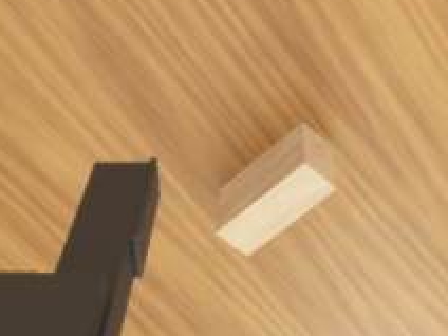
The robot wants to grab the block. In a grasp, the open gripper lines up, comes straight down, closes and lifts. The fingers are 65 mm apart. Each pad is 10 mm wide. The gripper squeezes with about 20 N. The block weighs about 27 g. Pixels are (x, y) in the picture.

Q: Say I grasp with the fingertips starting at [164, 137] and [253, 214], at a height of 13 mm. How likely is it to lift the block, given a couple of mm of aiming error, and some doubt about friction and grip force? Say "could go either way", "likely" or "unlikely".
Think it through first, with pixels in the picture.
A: Way in: a finger hits the block at [260, 238].
Answer: unlikely
